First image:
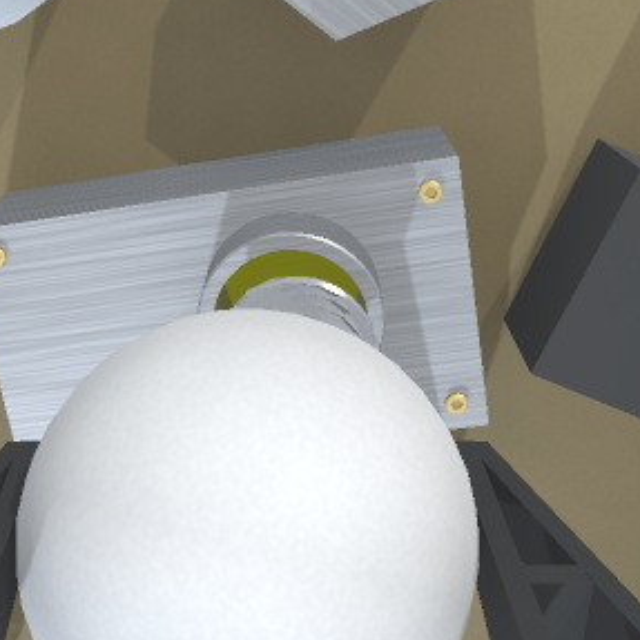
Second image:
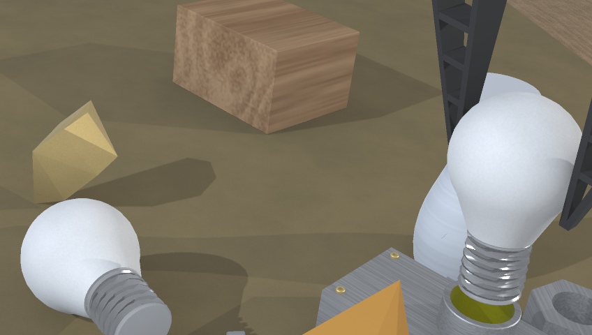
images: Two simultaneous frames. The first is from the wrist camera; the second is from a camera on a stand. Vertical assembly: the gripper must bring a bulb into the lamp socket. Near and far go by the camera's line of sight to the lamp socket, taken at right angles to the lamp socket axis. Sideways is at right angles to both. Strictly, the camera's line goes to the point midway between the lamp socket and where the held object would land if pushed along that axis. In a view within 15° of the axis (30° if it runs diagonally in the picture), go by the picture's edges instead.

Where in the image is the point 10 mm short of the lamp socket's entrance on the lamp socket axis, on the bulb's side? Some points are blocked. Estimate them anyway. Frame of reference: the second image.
(488, 282)

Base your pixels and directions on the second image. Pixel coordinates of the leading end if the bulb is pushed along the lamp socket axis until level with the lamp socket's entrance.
(484, 305)

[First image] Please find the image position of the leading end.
(300, 348)

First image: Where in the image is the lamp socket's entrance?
(290, 324)

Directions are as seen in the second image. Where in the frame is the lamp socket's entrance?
(482, 302)

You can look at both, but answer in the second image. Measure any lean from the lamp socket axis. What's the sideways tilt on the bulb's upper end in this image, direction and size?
Left, 4°

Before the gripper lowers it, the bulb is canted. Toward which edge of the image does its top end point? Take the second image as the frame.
Left

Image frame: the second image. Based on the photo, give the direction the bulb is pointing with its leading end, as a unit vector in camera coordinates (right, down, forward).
[-0.08, 0.91, 0.40]

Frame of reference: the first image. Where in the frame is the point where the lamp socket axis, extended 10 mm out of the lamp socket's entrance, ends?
(289, 346)

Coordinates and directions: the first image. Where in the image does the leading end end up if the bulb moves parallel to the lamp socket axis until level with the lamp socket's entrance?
(300, 329)

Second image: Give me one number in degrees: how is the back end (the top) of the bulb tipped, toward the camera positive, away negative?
-3°

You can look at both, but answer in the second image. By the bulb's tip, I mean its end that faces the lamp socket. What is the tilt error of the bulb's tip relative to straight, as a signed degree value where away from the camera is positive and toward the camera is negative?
-3°

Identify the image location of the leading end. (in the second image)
(489, 289)

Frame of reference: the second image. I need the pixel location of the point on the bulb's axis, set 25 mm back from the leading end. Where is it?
(500, 234)

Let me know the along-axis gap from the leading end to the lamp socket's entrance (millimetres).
8

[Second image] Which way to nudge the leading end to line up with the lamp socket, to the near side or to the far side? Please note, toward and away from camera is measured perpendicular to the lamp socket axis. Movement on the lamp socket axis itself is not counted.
far side
